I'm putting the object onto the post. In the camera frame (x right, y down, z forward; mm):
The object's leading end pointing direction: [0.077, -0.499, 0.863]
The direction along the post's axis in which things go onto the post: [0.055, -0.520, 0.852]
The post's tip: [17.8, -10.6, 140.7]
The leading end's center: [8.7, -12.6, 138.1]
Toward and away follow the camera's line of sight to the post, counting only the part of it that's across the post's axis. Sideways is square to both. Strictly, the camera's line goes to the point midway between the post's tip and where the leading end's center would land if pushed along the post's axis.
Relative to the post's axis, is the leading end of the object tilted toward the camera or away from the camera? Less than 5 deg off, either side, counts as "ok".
ok

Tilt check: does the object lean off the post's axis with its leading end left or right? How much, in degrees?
1 deg right

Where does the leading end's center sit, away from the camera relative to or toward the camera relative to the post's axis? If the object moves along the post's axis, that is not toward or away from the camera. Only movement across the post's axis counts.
toward

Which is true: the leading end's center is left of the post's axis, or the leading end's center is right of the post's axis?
left
